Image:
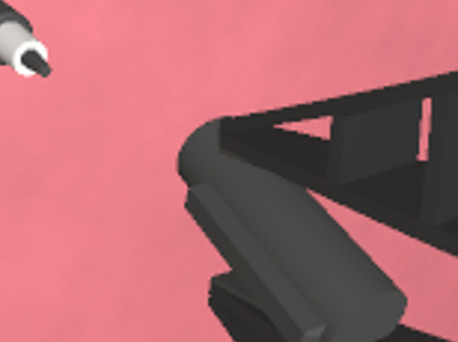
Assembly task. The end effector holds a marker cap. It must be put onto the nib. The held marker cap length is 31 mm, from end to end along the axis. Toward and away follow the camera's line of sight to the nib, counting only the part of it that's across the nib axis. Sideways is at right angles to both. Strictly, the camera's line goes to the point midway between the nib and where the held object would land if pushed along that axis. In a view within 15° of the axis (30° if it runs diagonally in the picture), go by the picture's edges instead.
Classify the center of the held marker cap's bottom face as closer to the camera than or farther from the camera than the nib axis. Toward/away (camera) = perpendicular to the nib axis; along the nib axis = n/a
farther
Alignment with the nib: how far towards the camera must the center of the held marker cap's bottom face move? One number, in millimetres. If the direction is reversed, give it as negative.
6.7
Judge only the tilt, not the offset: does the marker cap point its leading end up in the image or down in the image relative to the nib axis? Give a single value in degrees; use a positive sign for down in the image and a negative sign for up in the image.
-10
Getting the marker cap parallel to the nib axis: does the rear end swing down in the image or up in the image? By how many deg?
10° up
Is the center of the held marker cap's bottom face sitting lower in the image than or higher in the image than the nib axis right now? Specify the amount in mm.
5.2 mm higher
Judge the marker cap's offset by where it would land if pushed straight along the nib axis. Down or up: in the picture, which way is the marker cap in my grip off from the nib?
up
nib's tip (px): [45, 71]
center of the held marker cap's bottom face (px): [211, 149]
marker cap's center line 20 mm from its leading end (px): [304, 257]
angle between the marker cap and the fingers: 22°
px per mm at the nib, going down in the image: 7.1
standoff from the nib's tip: 28.7 mm
